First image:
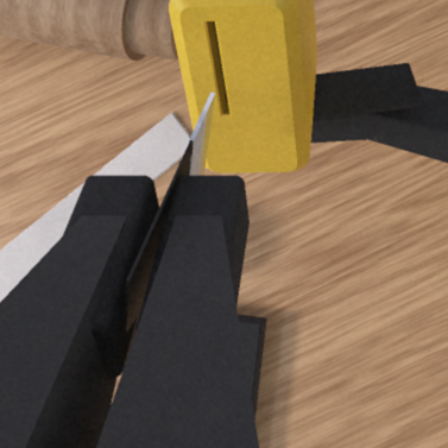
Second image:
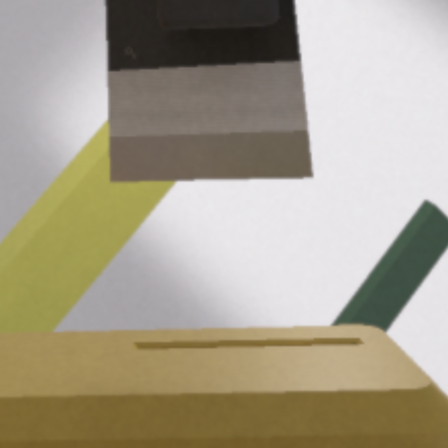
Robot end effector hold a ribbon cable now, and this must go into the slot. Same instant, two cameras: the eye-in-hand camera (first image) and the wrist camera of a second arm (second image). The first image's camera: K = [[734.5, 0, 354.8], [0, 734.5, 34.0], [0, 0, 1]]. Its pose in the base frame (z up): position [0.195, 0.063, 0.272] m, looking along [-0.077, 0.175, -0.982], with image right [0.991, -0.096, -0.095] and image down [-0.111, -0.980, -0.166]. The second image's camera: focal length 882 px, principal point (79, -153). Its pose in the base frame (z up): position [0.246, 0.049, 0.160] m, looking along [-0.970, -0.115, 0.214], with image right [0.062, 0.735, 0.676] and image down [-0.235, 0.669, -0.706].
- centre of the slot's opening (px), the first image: (218, 71)
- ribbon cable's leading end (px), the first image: (207, 138)
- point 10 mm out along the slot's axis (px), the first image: (208, 111)
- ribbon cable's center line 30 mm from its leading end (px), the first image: (132, 313)
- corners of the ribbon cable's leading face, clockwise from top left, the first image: (210, 92), (215, 94), (203, 179), (199, 178)
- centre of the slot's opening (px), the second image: (247, 343)
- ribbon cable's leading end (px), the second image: (209, 180)
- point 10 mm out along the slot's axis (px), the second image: (238, 219)
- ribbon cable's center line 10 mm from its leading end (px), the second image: (201, 66)
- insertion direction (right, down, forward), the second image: [0.03, 0.97, -0.23]
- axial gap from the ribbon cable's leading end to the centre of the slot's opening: 13 mm
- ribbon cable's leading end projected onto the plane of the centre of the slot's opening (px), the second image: (219, 344)
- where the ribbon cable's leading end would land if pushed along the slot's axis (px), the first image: (220, 82)
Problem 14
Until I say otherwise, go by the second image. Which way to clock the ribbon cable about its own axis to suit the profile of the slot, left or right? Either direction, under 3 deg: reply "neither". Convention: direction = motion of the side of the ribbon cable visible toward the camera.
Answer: right
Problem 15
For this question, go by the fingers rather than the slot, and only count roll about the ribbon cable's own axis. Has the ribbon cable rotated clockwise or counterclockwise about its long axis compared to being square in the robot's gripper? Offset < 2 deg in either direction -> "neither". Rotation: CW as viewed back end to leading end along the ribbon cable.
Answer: clockwise
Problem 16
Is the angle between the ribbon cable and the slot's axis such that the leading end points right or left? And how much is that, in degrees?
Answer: 0 deg
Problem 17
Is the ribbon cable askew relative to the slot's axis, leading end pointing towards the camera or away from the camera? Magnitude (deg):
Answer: towards, 7 deg
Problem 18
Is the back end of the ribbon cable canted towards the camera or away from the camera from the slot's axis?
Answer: away
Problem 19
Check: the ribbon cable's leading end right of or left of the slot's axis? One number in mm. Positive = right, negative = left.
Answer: -2
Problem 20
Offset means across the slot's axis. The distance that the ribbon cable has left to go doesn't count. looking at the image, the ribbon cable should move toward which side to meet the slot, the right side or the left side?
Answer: the right side
